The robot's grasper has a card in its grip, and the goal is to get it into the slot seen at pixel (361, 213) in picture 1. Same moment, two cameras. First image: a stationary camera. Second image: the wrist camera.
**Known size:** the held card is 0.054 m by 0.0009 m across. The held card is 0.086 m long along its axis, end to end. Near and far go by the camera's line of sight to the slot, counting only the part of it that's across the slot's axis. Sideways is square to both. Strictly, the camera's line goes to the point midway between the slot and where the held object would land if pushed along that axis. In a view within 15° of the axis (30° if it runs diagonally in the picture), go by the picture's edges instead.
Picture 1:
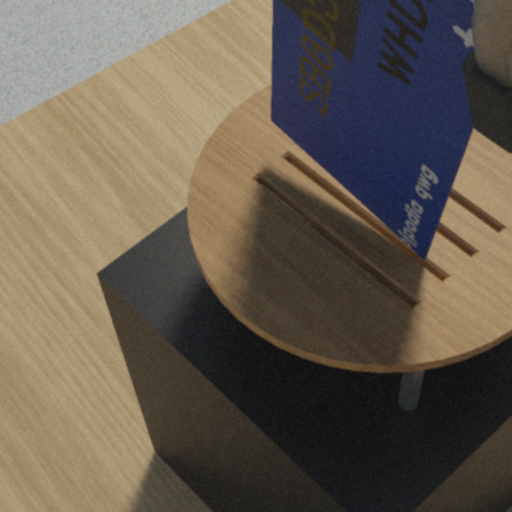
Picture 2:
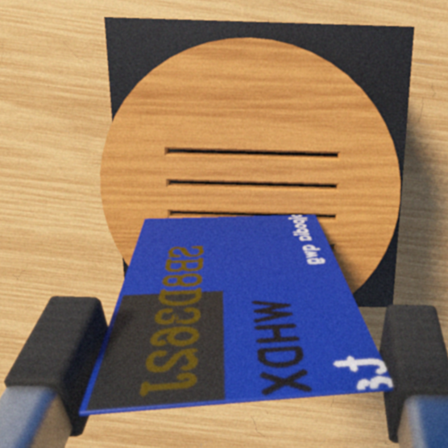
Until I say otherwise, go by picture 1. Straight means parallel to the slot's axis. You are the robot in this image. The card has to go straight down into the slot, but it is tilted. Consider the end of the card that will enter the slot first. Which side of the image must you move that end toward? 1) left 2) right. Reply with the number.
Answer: 2
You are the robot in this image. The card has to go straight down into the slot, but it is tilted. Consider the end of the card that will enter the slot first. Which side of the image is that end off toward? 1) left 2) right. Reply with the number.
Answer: 1
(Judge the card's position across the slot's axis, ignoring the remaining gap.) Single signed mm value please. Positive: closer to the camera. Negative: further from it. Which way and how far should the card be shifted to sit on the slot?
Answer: 4.5
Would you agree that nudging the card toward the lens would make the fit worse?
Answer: No
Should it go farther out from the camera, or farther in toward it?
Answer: Farther in toward the camera, 4.5 mm.
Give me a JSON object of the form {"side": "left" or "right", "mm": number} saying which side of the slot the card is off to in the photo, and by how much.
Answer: {"side": "left", "mm": 4.3}
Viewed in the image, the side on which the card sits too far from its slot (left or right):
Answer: Left
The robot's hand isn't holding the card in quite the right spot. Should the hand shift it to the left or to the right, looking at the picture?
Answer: It should shift it to the right.
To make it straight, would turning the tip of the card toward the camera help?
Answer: Yes
